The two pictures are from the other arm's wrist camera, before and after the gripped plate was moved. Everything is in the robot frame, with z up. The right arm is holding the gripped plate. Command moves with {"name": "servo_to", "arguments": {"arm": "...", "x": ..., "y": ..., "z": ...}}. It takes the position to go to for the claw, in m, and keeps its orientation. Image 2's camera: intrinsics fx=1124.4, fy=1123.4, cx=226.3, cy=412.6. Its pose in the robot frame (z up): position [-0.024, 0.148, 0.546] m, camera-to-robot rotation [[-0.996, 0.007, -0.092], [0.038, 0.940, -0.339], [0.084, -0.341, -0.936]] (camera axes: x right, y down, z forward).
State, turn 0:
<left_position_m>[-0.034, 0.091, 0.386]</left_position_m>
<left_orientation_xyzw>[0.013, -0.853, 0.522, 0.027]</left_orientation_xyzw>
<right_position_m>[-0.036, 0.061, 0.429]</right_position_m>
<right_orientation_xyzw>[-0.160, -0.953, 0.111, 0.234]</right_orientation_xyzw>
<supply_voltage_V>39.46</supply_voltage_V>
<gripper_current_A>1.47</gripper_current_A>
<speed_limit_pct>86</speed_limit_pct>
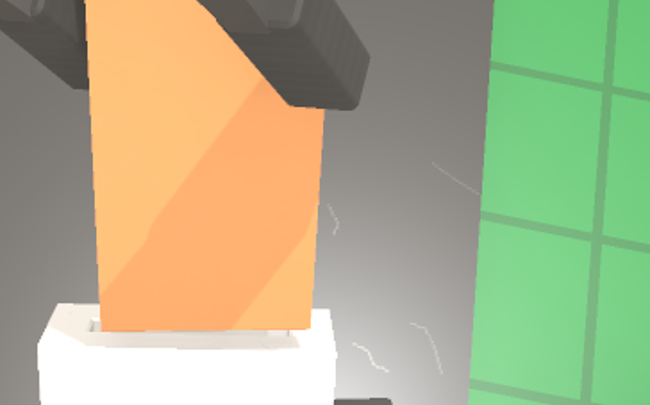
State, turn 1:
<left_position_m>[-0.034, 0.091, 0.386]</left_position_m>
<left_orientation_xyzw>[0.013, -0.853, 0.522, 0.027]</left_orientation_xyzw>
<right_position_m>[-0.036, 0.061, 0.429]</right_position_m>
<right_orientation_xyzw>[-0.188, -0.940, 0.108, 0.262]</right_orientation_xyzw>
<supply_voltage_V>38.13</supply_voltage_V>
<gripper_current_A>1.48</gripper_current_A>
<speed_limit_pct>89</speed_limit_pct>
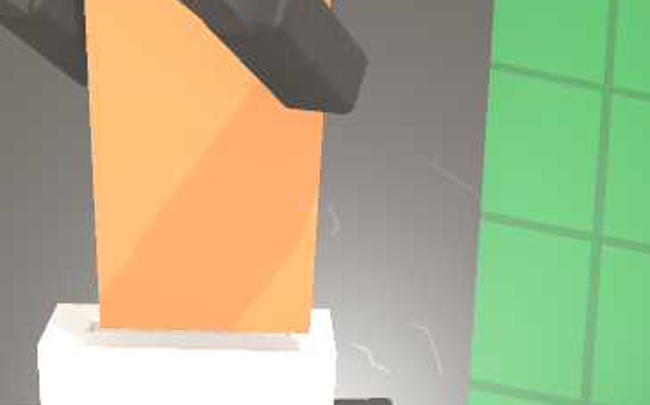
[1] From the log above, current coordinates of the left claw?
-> [-0.034, 0.091, 0.386]
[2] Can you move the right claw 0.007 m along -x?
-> {"name": "servo_to", "arguments": {"arm": "right", "x": -0.043, "y": 0.061, "z": 0.429}}
